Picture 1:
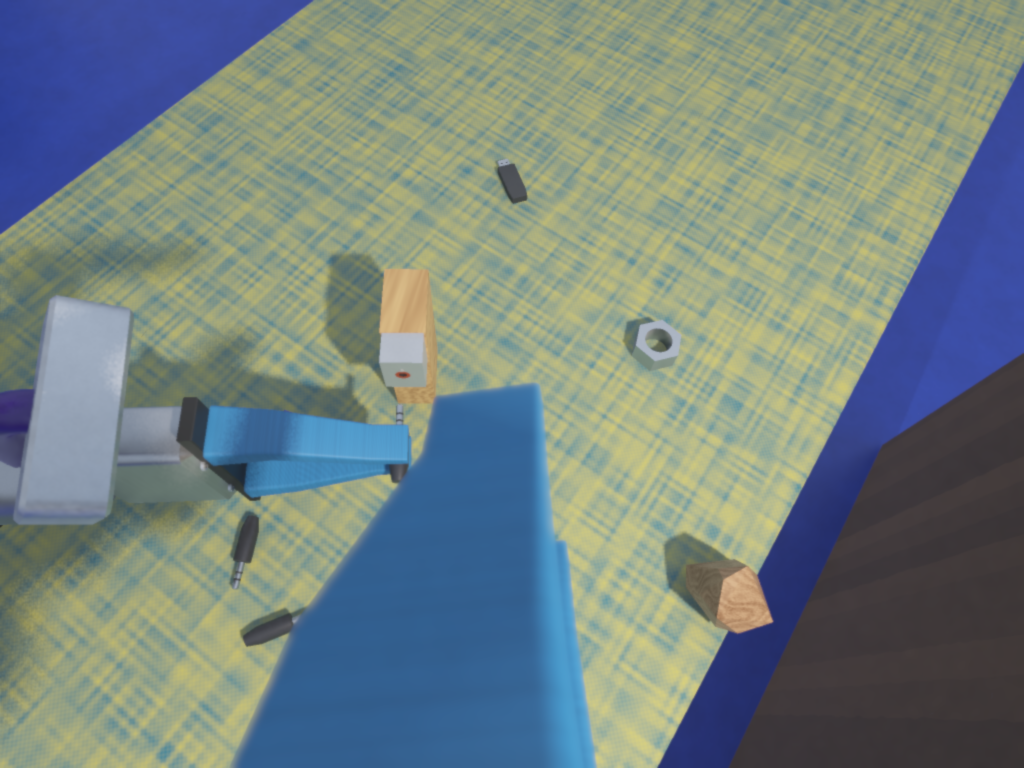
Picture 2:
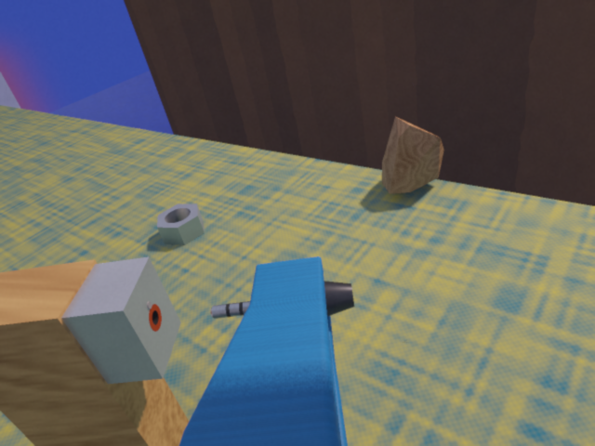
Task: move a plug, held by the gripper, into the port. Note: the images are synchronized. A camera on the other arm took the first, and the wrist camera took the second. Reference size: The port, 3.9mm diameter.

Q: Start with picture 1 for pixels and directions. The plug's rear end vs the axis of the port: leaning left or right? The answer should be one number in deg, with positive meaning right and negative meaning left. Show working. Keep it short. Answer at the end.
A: Leading end at (399, 405)
30 mm back along its center line: (398, 466)
If it were straight, that would be at (396, 465)
The difference has a component of 2.6 px right
At about 2.22 px/mm, that's 2.6 / 2.22 = 1.2 mm
Its rear end leans asin(1.2 / 30) = 2° that way, so its leading end points left
So: 2
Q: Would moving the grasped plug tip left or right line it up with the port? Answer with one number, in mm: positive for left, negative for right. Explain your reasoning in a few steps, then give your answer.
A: Leading end at (399, 405), port at (402, 374)
Gap along the axis ≈ 16.1 mm
Pushed straight in, it lands at (401, 374)
Its miss has a component of 1.0 px left
Scale that way ≈ 2.09 px/mm
Offset = 1.0 / 2.09 = 0.5 mm
So: -0.5
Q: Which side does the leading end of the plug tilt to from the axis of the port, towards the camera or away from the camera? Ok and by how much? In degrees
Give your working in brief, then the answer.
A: If it were straight, the plug would be seen about 66° from end-on
It's seen about 68° from end-on
Its rear end leans 68 - 66 = 2° away from the camera, so its leading end points towards the camera
So: 2° towards
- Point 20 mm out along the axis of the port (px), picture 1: (400, 412)
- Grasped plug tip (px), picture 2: (212, 312)
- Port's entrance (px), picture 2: (155, 317)
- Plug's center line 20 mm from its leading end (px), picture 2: (286, 303)
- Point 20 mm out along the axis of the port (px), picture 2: (226, 309)
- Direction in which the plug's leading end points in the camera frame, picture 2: [-0.99, 0.14, 0.09]
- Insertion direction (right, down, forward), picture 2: [-0.98, 0.14, 0.13]
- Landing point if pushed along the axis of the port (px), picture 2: (154, 319)
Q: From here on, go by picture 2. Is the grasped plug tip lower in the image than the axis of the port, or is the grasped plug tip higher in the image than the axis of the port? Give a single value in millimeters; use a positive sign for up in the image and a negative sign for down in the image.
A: -0.3
